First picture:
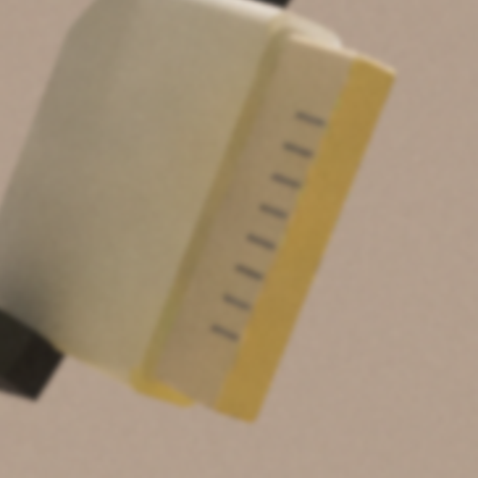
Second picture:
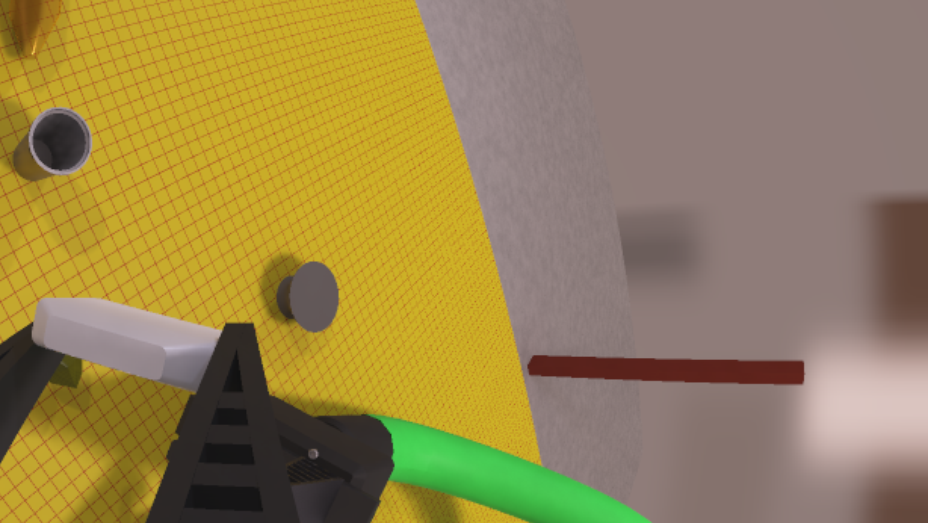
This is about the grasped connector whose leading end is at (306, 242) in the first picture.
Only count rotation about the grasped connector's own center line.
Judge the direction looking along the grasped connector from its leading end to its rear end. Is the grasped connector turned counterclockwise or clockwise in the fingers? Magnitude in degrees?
14 deg counterclockwise
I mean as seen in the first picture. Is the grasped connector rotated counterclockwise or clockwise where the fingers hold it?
counterclockwise
